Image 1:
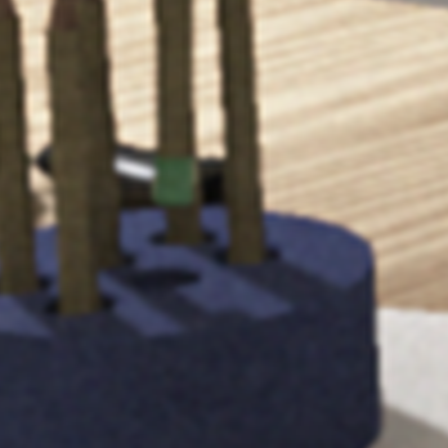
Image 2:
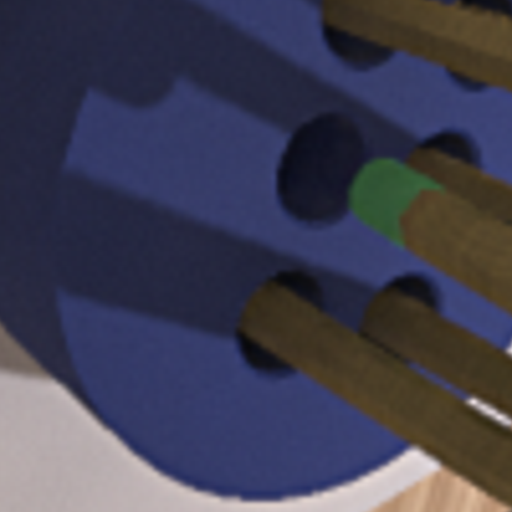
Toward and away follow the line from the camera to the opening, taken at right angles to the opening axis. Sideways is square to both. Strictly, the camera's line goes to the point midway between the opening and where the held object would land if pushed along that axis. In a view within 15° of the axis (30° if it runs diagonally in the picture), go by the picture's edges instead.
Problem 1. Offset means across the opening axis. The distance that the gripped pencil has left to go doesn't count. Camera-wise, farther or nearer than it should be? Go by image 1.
Nearer
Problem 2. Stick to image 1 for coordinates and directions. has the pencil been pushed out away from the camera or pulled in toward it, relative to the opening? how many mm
pulled in toward the camera, 9 mm
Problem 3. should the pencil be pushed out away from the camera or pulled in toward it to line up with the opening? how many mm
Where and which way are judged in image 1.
pushed out away from the camera, 9 mm
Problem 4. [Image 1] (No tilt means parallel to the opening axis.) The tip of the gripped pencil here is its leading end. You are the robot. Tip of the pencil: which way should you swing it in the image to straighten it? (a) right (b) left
a
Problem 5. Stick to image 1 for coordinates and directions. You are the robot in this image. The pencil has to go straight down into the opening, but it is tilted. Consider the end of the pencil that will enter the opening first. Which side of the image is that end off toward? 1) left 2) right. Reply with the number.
1
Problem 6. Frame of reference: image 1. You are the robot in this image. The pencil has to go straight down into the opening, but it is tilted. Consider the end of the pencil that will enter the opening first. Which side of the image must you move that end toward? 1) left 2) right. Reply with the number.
2
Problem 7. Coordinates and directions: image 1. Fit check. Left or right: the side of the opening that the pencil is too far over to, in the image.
Right
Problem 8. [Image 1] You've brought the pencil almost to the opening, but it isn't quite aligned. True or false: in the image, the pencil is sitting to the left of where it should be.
False
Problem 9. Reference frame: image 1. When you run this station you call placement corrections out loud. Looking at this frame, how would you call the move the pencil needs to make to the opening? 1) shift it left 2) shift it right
1
